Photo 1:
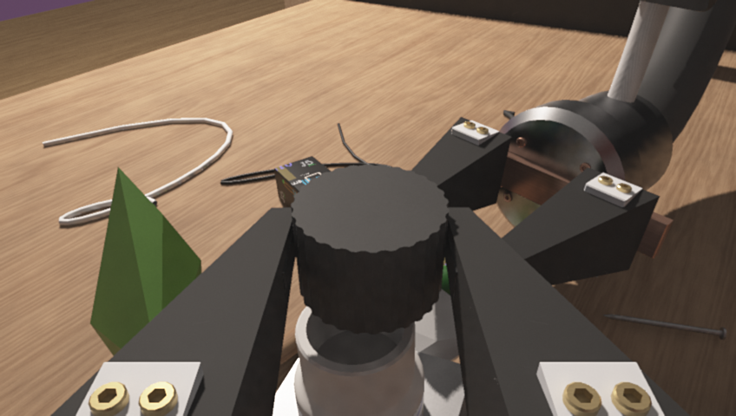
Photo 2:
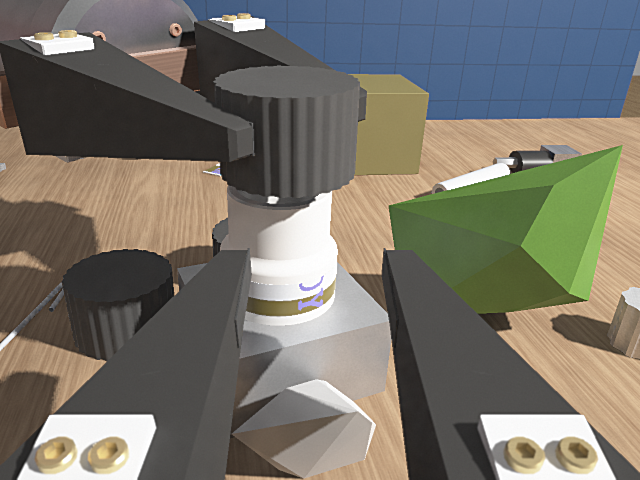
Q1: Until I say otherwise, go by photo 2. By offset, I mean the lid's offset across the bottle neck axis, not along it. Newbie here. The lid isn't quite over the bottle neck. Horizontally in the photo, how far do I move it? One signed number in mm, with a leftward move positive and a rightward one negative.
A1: +3 mm
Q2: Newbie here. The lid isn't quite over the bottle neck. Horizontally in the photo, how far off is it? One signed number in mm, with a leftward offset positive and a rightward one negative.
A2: -3 mm
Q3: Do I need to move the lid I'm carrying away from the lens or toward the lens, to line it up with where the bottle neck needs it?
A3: I need to move it away from the lens.
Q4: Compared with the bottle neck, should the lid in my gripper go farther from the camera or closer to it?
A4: It should go farther from the camera.
